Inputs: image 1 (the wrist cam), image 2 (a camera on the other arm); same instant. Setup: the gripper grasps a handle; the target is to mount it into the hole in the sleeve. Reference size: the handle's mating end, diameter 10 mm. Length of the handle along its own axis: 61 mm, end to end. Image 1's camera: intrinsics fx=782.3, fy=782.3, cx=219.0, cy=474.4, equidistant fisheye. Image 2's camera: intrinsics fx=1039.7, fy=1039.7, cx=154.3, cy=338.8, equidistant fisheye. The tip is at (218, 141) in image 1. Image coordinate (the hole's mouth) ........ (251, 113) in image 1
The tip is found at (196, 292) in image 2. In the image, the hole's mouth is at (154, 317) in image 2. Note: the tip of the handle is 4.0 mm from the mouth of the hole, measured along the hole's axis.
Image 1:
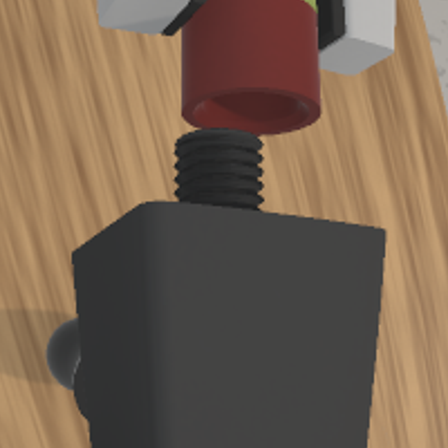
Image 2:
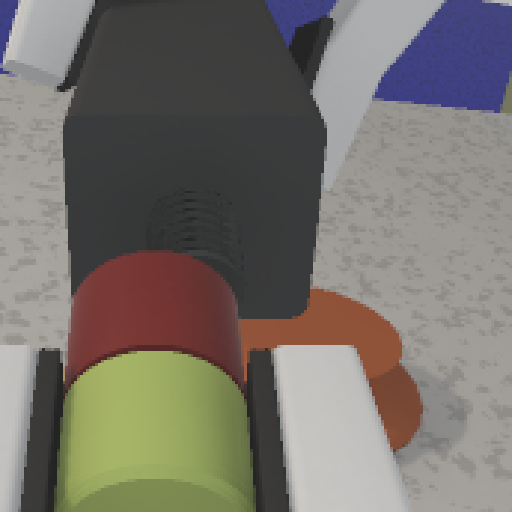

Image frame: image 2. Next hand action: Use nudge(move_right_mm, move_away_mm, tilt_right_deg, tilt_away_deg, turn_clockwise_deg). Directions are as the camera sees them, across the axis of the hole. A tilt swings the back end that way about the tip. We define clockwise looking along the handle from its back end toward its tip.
nudge(-4.1, -0.3, 0, 0, 0)
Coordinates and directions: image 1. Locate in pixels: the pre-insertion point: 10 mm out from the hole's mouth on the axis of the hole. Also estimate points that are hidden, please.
(252, 195)
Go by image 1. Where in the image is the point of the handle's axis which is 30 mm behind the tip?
(220, 409)
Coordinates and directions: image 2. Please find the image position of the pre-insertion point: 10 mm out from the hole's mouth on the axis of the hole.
(154, 253)
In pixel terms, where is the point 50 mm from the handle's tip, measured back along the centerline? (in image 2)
(184, 59)
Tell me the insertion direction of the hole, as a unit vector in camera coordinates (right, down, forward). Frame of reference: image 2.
[0.00, 0.67, -0.74]
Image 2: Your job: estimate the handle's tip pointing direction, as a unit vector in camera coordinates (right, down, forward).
[0.00, 0.67, -0.74]
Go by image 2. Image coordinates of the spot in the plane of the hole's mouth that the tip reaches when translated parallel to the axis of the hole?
(197, 318)
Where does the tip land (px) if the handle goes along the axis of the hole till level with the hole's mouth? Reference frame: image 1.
(218, 108)
